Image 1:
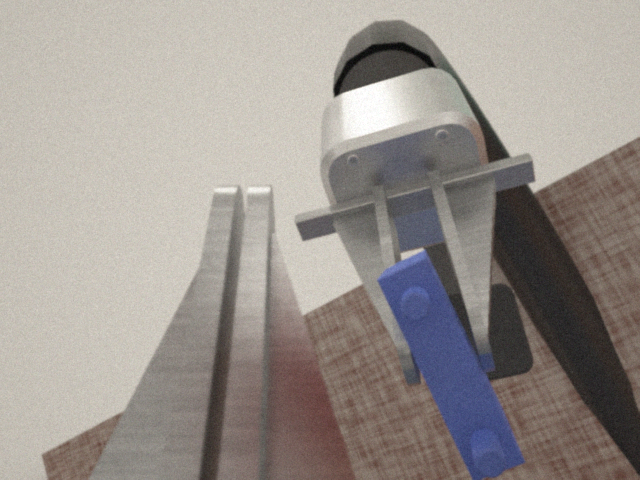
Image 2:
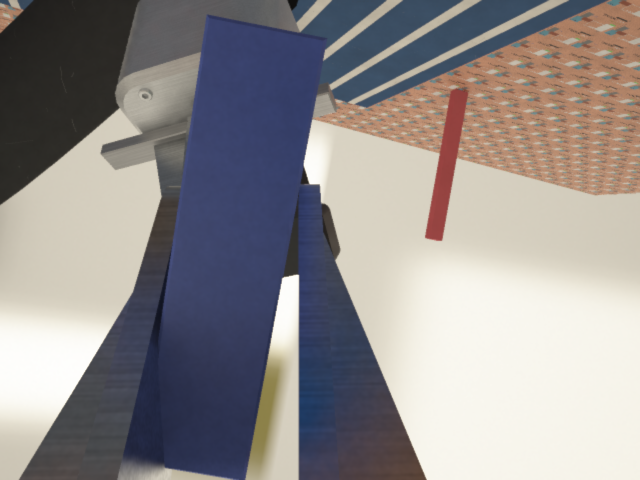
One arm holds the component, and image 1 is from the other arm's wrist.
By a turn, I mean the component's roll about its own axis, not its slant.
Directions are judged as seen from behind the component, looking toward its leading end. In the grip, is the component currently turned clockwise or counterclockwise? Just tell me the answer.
Clockwise
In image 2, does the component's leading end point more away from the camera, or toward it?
Away
